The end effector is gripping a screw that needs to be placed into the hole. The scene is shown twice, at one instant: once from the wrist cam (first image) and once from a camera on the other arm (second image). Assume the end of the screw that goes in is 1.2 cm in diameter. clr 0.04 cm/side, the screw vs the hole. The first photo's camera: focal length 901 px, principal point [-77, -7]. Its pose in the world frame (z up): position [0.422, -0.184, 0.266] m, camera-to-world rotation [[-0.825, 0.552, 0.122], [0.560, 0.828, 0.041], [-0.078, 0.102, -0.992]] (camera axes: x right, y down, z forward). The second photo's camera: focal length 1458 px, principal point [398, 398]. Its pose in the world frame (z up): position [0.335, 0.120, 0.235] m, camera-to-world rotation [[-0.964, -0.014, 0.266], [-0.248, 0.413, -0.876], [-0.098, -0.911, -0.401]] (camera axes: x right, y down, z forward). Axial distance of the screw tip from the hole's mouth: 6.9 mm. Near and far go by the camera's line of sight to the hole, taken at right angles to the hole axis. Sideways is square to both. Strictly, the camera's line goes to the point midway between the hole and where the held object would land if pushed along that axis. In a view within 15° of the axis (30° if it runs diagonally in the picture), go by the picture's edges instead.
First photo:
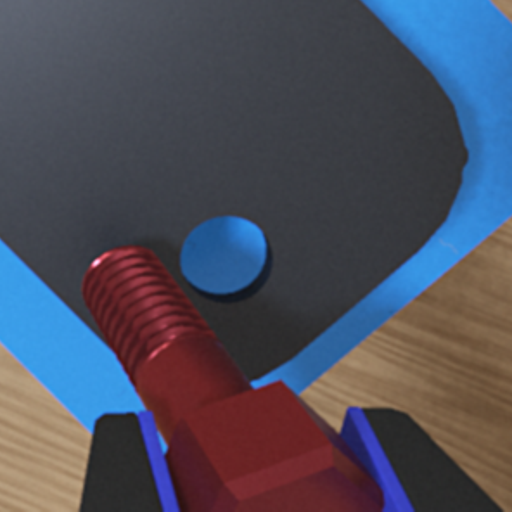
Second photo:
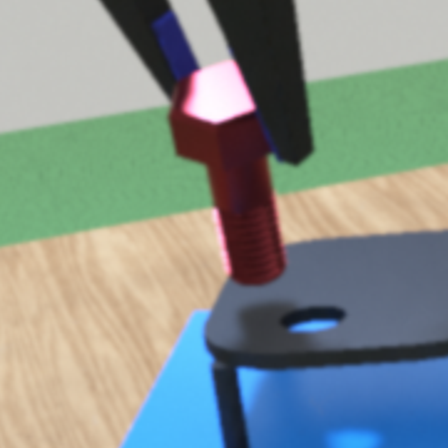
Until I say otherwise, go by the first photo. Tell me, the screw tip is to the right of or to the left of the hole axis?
left
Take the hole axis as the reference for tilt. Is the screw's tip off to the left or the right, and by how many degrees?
The left, 8°
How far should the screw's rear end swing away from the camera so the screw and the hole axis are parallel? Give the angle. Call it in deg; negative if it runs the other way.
-19
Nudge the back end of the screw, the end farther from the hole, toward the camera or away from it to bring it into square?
Toward the camera
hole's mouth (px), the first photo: [226, 260]
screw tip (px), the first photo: [121, 280]
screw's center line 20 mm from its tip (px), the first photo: [191, 387]
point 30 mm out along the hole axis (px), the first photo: [296, 369]
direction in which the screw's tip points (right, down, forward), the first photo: [-0.20, -0.32, 0.93]
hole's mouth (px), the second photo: [313, 317]
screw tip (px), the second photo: [257, 268]
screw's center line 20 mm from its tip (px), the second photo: [241, 185]
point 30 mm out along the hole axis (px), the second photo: [292, 162]
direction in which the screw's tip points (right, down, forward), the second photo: [0.08, 0.71, 0.70]
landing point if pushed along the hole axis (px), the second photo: [261, 302]
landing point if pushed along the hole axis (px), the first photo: [114, 260]
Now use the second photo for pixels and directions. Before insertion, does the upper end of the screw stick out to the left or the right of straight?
left
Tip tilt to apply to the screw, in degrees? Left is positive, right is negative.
+2°
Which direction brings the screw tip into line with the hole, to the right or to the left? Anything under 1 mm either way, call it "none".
right
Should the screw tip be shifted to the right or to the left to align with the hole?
right
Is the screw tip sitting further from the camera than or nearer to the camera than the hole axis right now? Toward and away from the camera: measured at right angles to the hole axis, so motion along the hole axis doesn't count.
further
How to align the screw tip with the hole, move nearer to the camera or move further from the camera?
nearer
